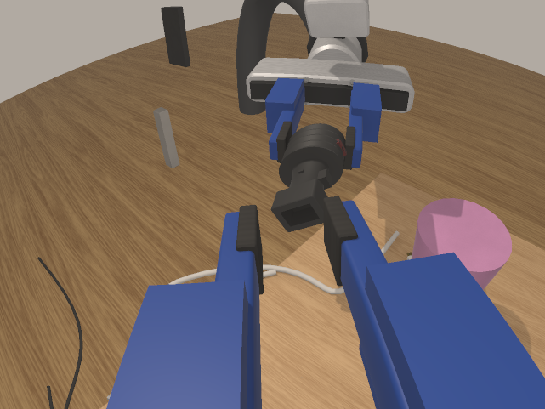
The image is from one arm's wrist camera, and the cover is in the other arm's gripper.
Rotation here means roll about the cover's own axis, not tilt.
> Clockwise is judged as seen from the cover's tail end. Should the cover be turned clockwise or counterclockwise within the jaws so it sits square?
Counterclockwise
